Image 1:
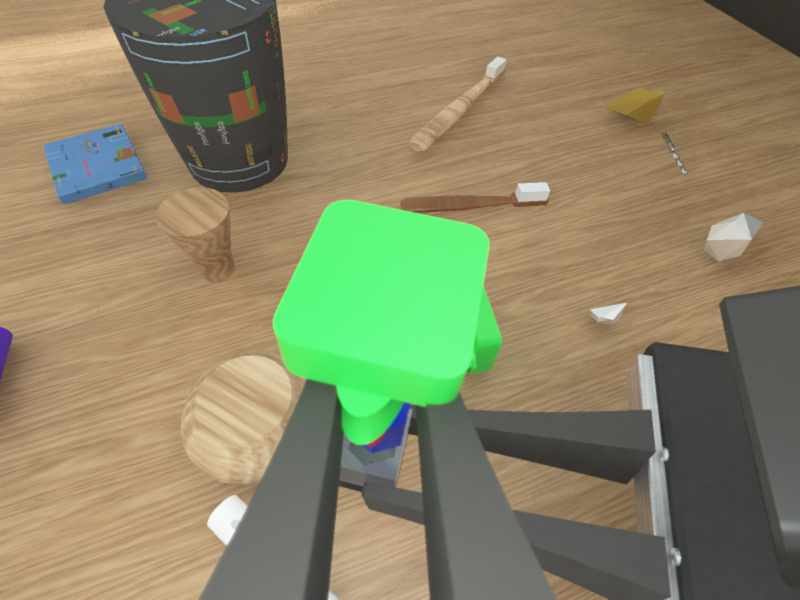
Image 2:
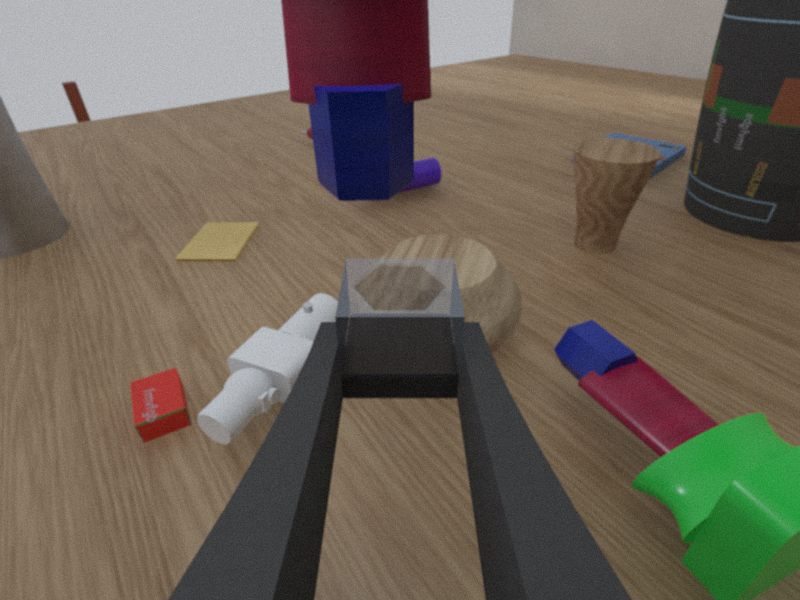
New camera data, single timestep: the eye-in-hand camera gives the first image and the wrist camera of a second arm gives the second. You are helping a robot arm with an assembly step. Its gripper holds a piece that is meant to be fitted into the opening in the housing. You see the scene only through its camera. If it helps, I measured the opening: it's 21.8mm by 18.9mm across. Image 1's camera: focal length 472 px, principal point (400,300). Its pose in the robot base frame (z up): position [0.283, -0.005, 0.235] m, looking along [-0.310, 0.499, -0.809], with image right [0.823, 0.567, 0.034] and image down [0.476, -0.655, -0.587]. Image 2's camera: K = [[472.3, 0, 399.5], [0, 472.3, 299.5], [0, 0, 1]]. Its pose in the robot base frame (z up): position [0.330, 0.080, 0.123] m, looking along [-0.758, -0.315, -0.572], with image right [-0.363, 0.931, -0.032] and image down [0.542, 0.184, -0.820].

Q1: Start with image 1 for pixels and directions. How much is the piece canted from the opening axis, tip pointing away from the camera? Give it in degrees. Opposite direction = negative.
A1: 1.3
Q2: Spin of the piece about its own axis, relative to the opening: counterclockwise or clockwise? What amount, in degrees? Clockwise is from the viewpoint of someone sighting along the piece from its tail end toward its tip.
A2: 0.3° counterclockwise
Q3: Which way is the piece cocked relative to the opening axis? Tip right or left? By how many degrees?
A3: 0.8° left
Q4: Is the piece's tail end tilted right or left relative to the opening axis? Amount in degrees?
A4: 0.8° right
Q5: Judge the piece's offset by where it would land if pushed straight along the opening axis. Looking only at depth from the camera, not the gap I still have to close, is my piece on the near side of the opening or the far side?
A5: It's on the near side.
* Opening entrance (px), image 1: (372,435)
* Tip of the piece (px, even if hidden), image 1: (379,426)
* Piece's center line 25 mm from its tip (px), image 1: (381,392)
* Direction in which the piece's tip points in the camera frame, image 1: [-0.06, 0.59, 0.80]
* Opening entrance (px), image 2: (399,284)
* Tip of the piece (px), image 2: (366,183)
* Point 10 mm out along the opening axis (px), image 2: (399,247)
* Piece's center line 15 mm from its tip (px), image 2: (361,103)
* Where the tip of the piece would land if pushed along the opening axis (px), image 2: (371,295)
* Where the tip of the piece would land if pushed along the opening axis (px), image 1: (378,455)
